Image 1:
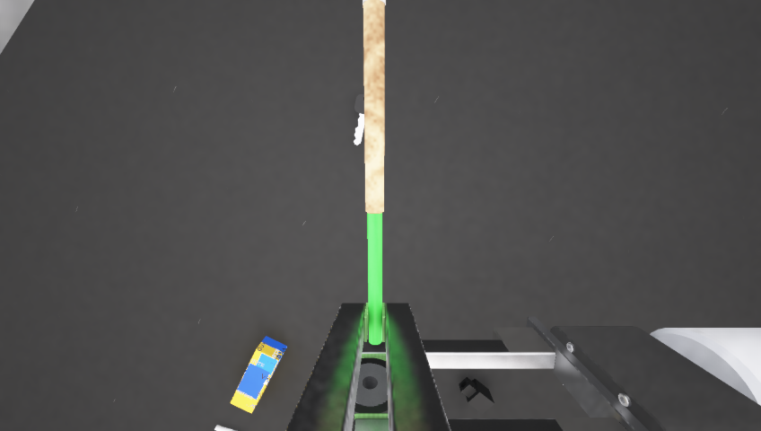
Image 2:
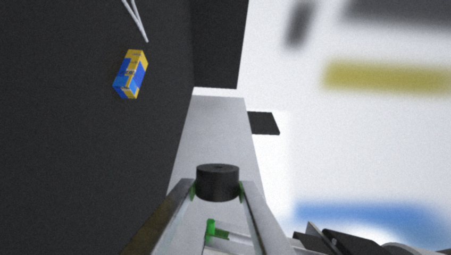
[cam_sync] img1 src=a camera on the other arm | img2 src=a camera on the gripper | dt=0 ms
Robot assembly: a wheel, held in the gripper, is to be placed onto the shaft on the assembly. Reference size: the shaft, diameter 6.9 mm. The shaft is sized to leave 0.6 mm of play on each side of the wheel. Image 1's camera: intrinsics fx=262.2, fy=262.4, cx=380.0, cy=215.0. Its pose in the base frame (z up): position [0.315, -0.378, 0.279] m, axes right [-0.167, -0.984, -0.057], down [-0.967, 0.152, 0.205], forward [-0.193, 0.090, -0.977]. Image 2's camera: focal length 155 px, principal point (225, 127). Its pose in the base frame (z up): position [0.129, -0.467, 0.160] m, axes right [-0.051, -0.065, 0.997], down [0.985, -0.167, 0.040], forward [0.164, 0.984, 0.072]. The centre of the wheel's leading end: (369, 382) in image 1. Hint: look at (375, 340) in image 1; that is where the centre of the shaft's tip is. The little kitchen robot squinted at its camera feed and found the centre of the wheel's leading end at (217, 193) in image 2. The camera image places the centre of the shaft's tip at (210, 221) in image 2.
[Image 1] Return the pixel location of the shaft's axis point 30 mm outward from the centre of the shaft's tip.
(375, 389)
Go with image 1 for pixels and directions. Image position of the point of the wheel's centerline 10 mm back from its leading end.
(369, 398)
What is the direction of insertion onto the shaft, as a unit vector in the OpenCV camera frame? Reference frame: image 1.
[0.00, -0.98, -0.20]
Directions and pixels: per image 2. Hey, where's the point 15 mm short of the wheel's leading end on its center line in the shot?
(217, 175)
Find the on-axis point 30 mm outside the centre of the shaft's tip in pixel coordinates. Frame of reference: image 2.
(212, 184)
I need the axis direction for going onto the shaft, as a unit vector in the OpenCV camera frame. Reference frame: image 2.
[-0.05, 1.00, 0.00]
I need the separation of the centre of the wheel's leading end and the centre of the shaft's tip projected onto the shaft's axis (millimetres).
22
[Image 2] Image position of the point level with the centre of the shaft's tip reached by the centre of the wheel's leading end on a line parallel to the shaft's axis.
(215, 219)
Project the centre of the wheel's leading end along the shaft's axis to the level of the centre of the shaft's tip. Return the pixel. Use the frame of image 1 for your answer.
(369, 345)
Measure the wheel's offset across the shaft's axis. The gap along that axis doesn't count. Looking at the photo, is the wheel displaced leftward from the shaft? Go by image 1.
Yes
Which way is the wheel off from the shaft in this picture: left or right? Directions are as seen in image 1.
left
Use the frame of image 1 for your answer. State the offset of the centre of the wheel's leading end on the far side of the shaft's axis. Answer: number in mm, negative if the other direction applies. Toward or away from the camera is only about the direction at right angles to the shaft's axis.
-4
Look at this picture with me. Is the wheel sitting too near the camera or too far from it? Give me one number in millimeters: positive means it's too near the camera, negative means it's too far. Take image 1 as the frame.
+4 mm
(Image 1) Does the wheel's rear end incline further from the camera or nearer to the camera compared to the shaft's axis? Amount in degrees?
1° further
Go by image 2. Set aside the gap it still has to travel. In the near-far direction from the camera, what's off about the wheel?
It's too far from the camera.
